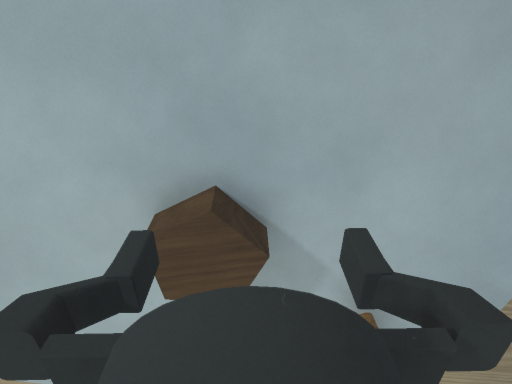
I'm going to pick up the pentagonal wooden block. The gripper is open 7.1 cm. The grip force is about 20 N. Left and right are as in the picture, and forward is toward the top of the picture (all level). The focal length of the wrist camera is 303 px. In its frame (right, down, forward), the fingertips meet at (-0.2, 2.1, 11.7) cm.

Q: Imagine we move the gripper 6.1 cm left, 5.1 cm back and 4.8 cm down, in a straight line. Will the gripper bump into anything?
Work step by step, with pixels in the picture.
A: Path of the gripper's tip: (249, 246) to (148, 264)
Height above the table: 6.5 cm to 1.7 cm
After 7.2 cm, a finger hits the pentagonal wooden block at (243, 250).
Answer: Yes

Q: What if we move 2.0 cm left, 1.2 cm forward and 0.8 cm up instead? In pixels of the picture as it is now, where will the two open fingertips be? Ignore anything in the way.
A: (87, 235) and (295, 233)
